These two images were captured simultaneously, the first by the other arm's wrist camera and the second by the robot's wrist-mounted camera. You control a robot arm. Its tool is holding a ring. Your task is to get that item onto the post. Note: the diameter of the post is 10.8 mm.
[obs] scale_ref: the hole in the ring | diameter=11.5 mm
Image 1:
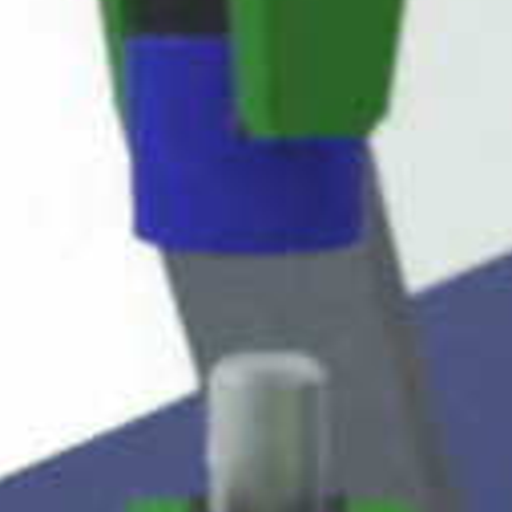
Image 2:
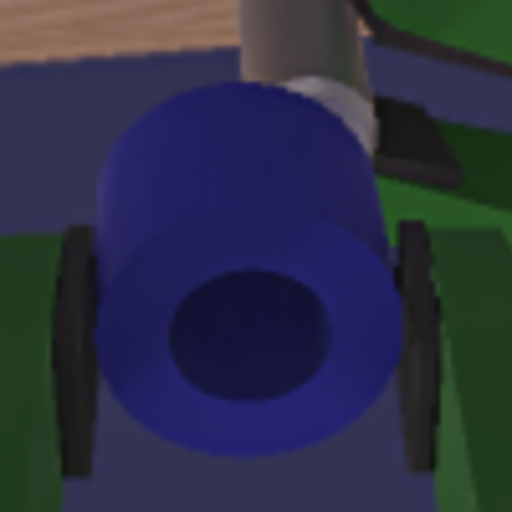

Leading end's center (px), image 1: x=245, y=238
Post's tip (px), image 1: x=268, y=361
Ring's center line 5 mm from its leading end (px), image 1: x=245, y=183
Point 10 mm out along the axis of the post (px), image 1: x=268, y=250
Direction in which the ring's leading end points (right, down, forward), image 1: [-0.01, 0.94, 0.35]
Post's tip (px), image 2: x=312, y=142
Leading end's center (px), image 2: x=237, y=205
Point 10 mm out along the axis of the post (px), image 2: x=319, y=207
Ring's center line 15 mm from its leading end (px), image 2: x=248, y=316
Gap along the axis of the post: 10.4 mm
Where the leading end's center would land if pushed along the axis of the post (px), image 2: x=234, y=137
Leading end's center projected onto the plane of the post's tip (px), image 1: x=245, y=349
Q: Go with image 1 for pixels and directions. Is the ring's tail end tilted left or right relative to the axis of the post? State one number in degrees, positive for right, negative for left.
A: 0
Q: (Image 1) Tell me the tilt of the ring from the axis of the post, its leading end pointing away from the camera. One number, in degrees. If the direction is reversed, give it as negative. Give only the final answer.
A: 1
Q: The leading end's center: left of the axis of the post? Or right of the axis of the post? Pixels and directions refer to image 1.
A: Left
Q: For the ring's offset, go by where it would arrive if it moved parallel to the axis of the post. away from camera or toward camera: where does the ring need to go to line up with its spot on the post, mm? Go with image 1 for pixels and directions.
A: toward camera, 6.1 mm
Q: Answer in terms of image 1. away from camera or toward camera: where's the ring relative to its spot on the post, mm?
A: away from camera, 6.1 mm
